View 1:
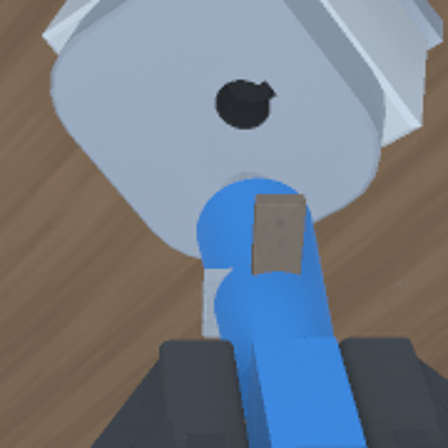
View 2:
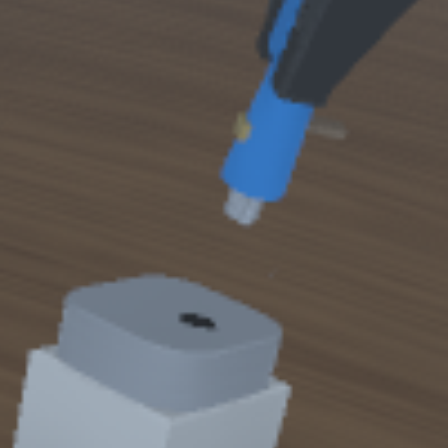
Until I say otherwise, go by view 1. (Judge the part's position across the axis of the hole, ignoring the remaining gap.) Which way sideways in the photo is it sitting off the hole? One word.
right

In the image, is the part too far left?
No

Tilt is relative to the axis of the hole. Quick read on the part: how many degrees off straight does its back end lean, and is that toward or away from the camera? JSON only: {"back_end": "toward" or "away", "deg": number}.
{"back_end": "toward", "deg": 6}

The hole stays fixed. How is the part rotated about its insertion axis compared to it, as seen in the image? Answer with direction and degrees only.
clockwise 40 degrees

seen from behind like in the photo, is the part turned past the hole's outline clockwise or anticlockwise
clockwise

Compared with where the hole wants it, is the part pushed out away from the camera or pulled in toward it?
Pulled in

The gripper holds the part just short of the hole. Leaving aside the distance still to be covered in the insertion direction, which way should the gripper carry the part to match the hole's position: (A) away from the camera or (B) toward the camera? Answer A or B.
A

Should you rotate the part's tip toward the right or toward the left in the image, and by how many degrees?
Toward the right, 14°

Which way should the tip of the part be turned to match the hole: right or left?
Right

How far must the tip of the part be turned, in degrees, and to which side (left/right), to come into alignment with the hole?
14 degrees, right
